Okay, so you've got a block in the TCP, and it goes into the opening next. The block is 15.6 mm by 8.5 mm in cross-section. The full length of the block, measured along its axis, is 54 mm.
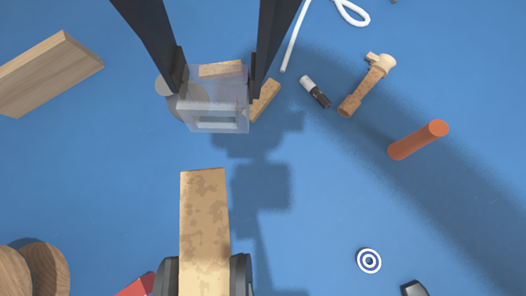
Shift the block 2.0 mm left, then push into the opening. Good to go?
Not yet. That move goes the wrong way. Tilt the block's back end 9 deg left and 6 deg to the far side, pivoting on its tip. Roll it 7 deg counterclockwise, as seen from its back end. Shift the block 2.0 mm right. Then guide it straight in.
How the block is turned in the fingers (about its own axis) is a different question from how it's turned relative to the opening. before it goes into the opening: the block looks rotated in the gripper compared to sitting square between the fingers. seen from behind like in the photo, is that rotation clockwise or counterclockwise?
clockwise
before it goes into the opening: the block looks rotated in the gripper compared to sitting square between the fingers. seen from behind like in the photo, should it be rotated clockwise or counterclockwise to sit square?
counterclockwise
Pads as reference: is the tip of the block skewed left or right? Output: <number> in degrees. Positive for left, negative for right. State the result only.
+6
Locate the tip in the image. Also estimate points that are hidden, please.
(204, 171)
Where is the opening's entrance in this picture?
(215, 122)
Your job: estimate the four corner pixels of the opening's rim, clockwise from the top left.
(191, 115), (234, 116), (237, 128), (198, 127)
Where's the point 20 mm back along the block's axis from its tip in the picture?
(205, 226)
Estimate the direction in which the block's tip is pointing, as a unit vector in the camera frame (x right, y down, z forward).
[-0.14, -0.89, 0.44]
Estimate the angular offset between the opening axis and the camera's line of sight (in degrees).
62 deg
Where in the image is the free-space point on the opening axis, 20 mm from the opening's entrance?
(209, 167)
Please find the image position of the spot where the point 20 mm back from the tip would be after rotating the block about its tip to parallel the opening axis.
(196, 226)
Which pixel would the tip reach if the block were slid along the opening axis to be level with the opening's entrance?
(210, 121)
